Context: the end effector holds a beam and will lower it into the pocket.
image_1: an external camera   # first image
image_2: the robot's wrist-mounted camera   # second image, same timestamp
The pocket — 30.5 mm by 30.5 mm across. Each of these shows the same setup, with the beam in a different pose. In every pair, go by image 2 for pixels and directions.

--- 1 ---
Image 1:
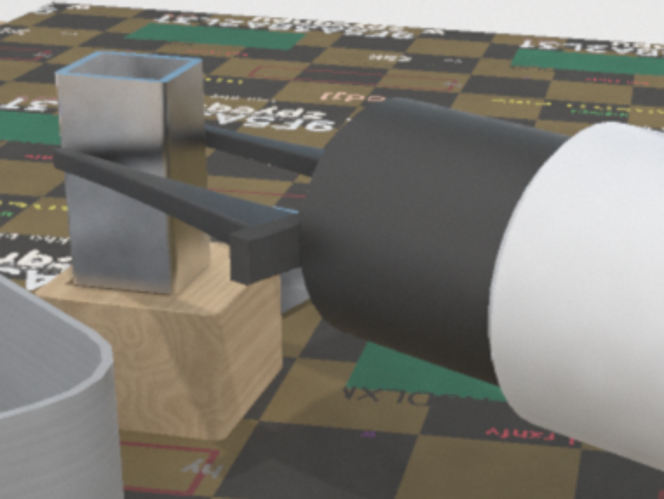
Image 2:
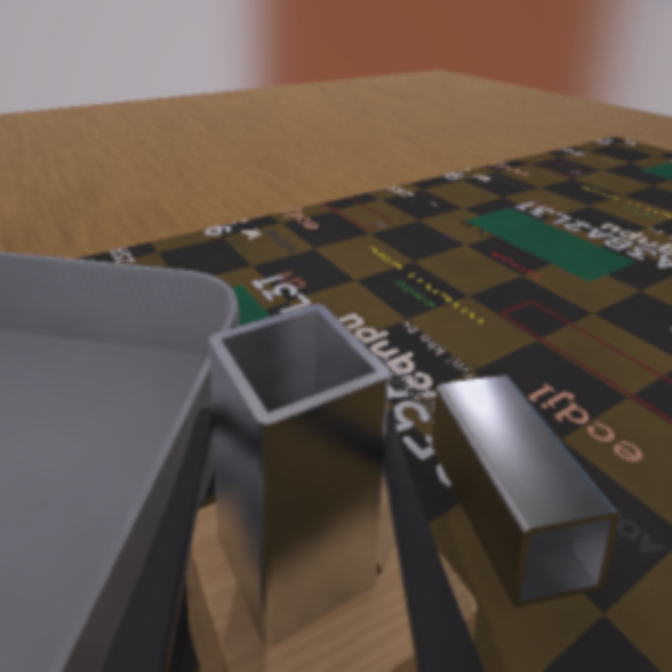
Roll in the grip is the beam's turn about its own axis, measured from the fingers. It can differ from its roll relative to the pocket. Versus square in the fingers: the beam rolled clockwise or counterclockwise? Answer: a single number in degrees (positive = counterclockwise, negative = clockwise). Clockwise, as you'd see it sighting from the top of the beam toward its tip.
28
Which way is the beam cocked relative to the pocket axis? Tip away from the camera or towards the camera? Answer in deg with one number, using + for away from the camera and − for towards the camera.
0
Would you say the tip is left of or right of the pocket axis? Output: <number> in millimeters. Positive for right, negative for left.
-1.1
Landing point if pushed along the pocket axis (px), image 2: (293, 558)

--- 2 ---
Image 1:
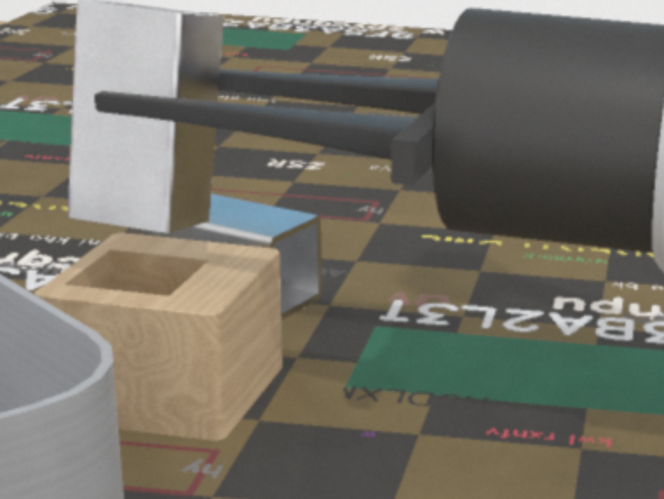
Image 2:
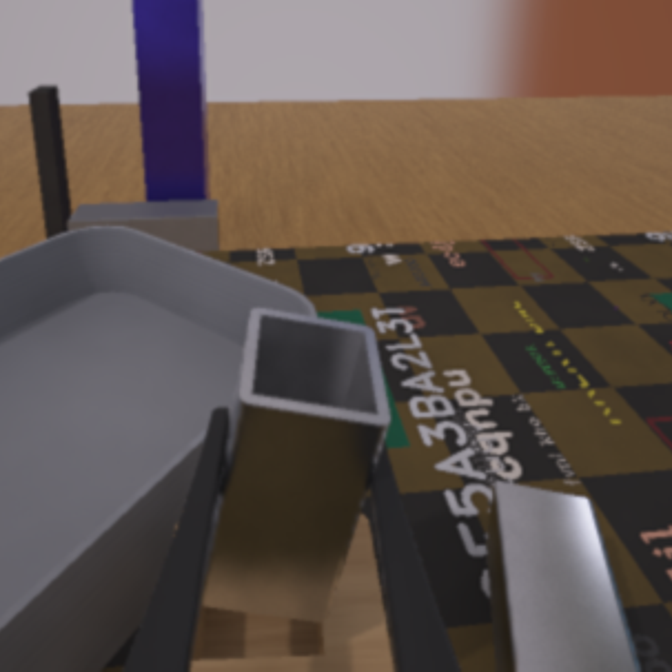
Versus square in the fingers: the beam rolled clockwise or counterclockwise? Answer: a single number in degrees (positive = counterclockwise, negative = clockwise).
0
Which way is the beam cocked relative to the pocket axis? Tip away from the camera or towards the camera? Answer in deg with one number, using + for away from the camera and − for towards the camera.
3
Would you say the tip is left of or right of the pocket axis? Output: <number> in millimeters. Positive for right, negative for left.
1.8
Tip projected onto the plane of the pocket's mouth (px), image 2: (267, 591)

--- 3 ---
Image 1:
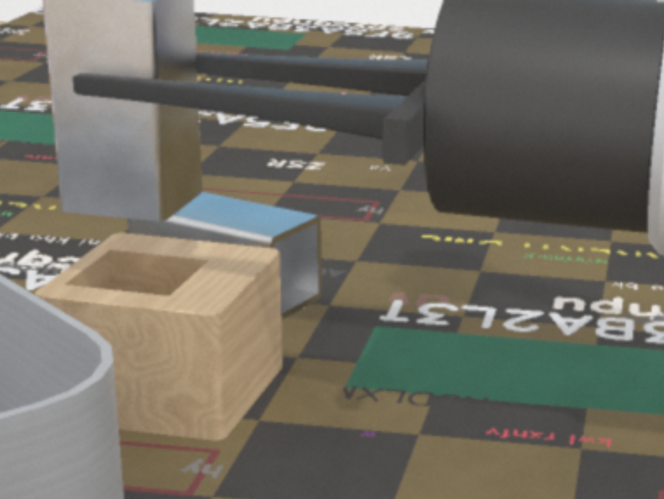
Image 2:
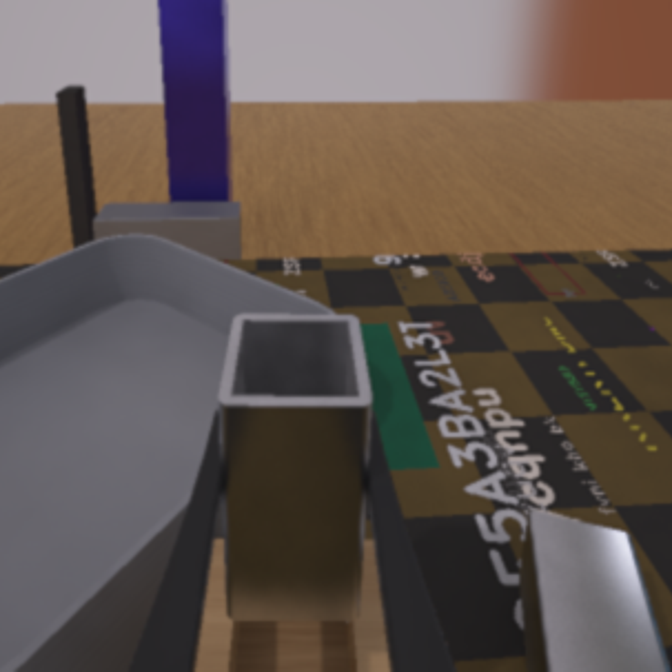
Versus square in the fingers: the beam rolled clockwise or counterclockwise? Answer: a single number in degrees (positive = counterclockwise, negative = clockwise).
0
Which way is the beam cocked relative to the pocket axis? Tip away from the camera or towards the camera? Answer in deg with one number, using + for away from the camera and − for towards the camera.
0
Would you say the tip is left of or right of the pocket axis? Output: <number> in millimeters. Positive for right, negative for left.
0.0
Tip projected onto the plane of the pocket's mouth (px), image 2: (293, 615)

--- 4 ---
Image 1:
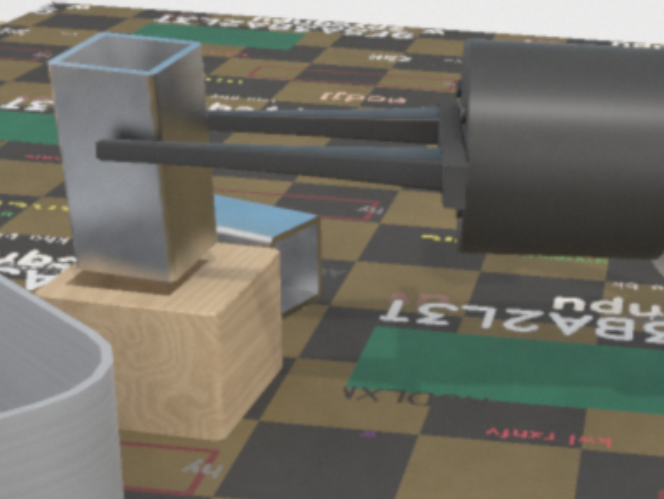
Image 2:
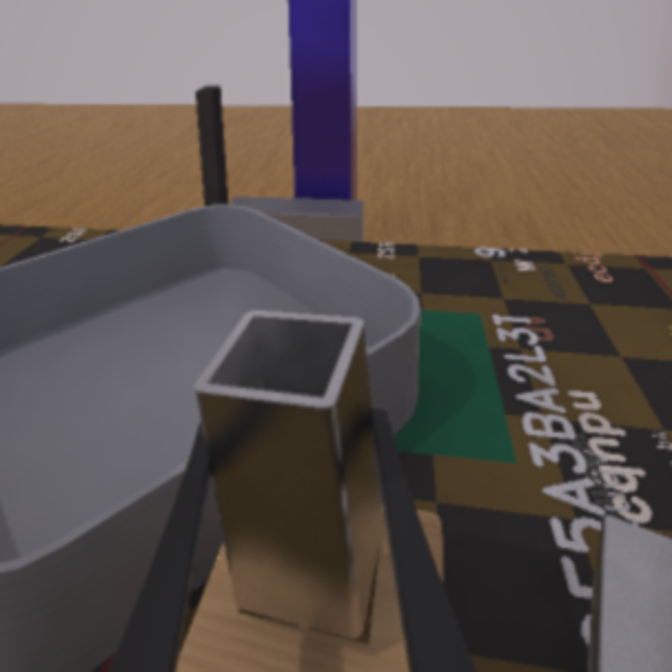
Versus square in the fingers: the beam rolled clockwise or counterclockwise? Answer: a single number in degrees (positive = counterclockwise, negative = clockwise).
-18
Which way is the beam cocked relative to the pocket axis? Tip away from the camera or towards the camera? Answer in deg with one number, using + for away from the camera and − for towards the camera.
-2
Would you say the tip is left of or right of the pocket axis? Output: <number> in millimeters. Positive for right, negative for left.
-0.5
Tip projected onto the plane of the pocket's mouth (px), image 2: (313, 575)

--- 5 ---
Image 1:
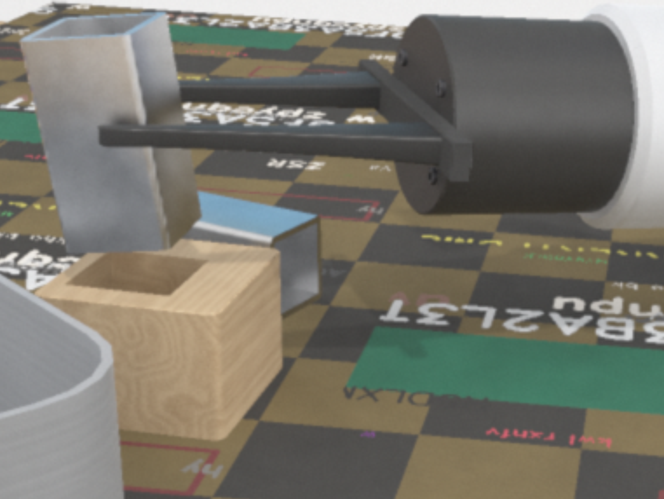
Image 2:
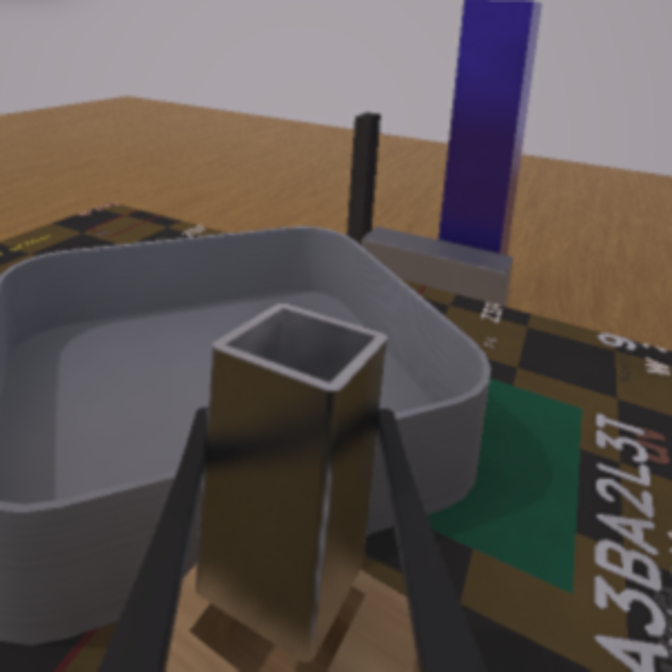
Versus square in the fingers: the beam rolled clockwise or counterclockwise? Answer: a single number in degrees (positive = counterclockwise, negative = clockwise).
-29
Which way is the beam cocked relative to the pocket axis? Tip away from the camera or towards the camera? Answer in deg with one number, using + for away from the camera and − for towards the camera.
-7
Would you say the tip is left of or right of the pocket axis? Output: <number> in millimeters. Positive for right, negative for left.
0.0
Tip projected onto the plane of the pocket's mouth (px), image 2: (280, 612)
